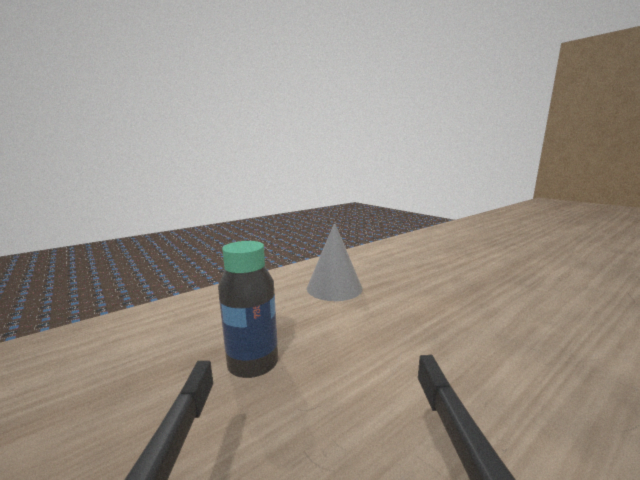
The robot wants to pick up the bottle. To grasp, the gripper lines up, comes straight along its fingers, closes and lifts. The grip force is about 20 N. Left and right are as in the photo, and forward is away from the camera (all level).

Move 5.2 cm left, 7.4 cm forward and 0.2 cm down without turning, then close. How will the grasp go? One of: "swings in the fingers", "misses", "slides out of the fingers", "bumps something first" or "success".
success

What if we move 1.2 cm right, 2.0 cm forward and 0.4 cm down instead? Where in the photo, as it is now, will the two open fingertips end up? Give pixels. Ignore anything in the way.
[246, 354] and [428, 349]

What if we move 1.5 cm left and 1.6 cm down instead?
[186, 397] and [387, 392]

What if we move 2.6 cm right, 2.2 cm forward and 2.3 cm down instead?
[273, 378] and [447, 373]

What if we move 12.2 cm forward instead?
[258, 276] and [376, 274]
